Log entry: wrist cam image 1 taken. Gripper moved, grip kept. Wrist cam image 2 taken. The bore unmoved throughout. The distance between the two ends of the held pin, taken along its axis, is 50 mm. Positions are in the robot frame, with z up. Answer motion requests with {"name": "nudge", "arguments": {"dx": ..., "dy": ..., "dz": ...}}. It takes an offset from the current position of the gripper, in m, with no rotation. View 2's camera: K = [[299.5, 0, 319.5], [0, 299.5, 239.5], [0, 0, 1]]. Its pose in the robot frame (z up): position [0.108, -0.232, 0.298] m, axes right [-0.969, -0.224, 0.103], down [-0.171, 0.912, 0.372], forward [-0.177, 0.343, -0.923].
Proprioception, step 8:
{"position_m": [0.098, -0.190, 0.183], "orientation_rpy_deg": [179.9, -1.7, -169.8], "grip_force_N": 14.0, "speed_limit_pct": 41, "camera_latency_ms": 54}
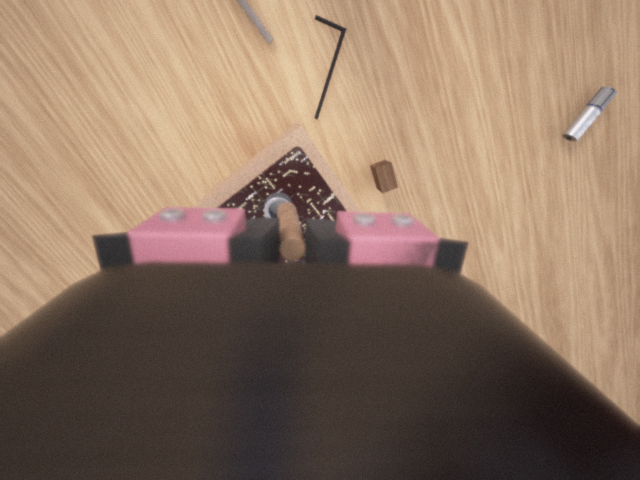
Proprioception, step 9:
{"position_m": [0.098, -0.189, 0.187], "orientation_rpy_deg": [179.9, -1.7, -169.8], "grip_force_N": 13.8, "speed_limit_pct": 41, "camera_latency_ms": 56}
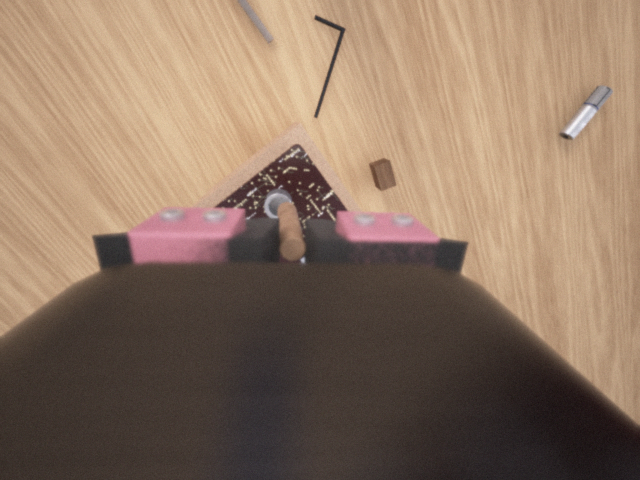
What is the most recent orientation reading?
[179.9, -1.7, -169.8]

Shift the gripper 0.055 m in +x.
{"name": "nudge", "arguments": {"dx": 0.055, "dy": 0.000, "dz": 0.000}}
